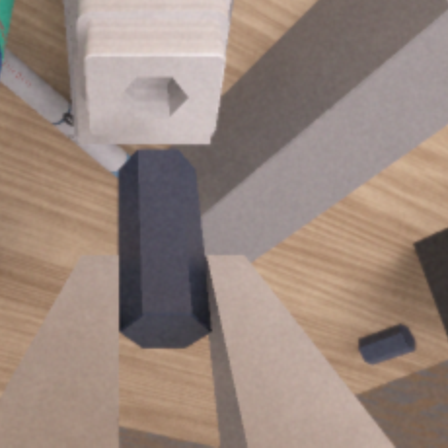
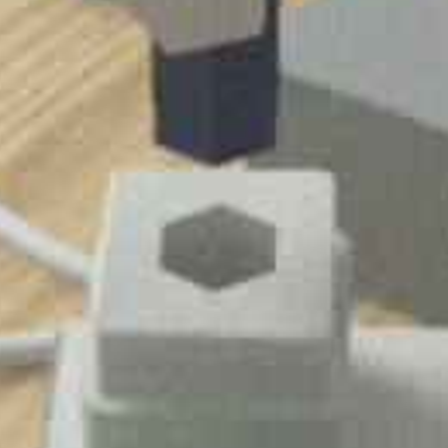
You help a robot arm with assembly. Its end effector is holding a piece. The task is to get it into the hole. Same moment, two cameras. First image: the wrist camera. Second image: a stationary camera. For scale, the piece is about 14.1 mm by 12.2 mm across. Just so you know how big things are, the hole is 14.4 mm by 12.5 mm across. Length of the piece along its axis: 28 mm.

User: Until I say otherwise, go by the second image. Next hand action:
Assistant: It's lined up and straight, so slide it straight in.
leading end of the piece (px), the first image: (156, 168)
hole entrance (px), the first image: (153, 98)
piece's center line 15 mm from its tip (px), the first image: (160, 247)
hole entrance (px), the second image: (217, 247)
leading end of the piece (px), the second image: (216, 126)
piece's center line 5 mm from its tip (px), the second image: (216, 86)
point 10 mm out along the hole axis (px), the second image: (217, 174)
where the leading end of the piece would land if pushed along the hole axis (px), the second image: (217, 247)
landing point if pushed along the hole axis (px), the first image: (153, 97)
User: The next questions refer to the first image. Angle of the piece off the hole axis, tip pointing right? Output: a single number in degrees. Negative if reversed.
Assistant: 0
